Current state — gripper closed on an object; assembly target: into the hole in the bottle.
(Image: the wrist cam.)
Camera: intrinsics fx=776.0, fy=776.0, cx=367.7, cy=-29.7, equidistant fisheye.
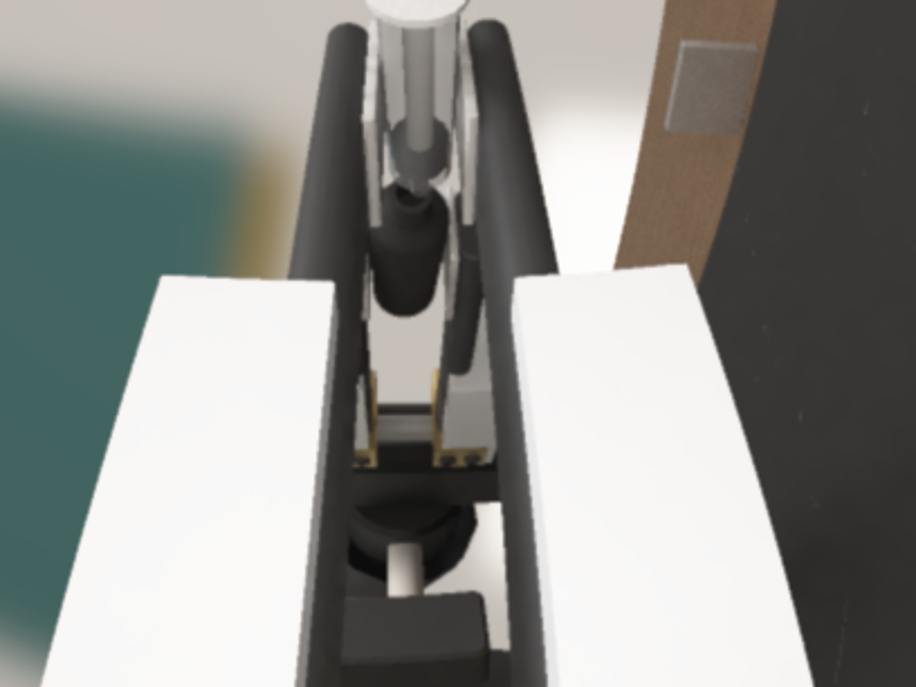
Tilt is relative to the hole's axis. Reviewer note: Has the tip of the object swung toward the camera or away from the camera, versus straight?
The tip has swung 3° toward the camera.

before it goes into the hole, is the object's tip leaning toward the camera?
yes

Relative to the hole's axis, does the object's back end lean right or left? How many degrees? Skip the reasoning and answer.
3° left
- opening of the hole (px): (410, 192)
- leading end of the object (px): (420, 188)
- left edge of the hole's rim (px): (395, 191)
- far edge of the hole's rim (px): (411, 179)
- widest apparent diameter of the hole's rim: 30 px
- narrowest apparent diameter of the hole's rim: 27 px
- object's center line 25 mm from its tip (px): (419, 125)
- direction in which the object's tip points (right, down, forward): [0.06, 0.68, 0.74]
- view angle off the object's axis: 26°
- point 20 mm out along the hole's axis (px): (413, 150)
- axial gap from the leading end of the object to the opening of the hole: 2 mm
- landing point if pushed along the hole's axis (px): (420, 192)
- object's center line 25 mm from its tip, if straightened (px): (425, 132)
